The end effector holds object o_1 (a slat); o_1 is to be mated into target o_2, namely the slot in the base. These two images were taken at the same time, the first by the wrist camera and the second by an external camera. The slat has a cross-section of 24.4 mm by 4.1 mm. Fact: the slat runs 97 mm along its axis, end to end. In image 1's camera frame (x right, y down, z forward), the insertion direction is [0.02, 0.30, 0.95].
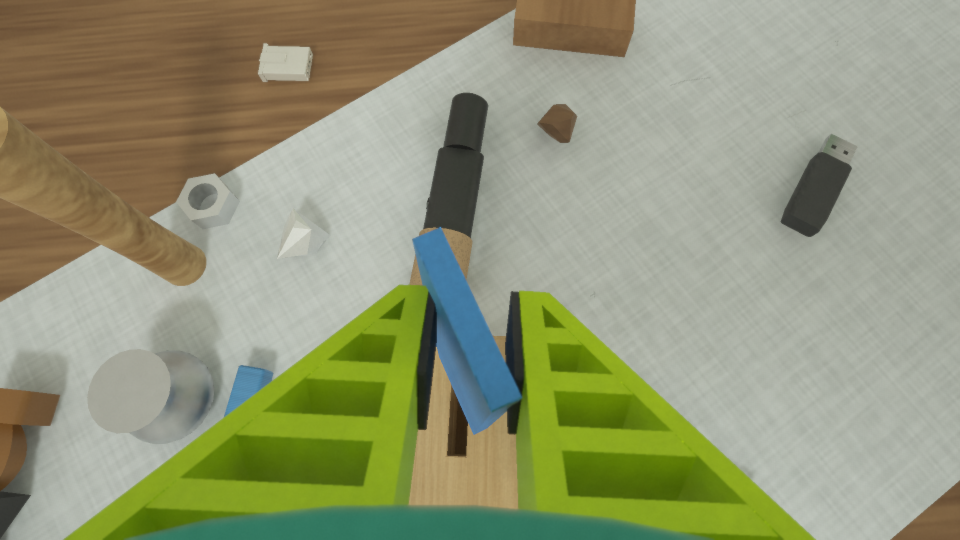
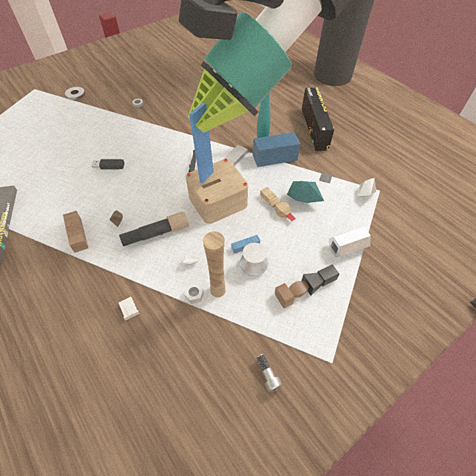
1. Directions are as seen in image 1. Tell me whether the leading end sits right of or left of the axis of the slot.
right

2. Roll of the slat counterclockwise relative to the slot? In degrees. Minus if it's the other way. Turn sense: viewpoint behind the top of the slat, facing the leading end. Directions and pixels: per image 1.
28

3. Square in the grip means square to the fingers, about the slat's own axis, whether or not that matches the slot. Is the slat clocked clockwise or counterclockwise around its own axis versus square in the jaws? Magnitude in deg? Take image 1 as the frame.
counterclockwise, 28 deg

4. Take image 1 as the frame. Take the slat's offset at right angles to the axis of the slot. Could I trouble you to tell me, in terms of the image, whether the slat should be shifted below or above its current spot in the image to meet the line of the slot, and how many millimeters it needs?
Below, 4.8 mm

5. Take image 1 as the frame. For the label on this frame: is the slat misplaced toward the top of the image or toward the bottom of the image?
Top

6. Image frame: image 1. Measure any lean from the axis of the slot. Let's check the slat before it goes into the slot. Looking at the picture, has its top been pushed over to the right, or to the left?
Right

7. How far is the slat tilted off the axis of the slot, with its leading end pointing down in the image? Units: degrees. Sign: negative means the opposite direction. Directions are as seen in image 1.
0
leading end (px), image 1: [462, 392]
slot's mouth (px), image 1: [458, 411]
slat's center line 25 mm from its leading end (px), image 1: [462, 382]
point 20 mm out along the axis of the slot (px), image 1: [454, 407]
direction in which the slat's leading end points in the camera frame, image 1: [-0.03, 0.31, 0.95]
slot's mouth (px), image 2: [211, 183]
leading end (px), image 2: [206, 177]
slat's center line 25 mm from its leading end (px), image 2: [204, 162]
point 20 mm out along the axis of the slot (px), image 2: [210, 172]
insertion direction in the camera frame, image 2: [0.00, 0.58, 0.82]
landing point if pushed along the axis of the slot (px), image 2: [207, 184]
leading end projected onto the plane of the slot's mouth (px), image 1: [464, 395]

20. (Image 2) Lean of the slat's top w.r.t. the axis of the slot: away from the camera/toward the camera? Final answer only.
away

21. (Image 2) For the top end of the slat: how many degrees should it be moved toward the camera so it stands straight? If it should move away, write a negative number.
+2°

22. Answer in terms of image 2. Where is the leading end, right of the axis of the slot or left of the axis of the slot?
left
